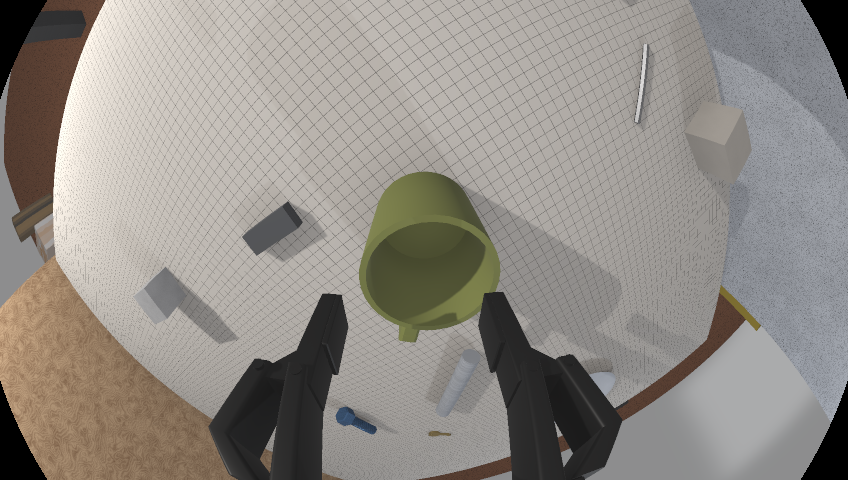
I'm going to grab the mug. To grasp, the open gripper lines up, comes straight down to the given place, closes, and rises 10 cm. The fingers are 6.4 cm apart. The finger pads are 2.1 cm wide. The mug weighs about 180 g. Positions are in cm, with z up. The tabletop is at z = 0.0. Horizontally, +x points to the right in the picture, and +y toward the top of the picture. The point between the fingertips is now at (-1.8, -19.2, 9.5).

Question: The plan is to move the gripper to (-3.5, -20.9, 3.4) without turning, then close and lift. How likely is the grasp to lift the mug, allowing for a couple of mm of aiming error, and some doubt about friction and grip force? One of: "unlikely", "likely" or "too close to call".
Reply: unlikely

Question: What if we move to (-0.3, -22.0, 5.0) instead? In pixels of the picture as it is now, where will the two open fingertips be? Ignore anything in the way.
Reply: (386, 295) and (482, 293)

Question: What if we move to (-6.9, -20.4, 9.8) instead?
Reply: (260, 326) and (374, 333)
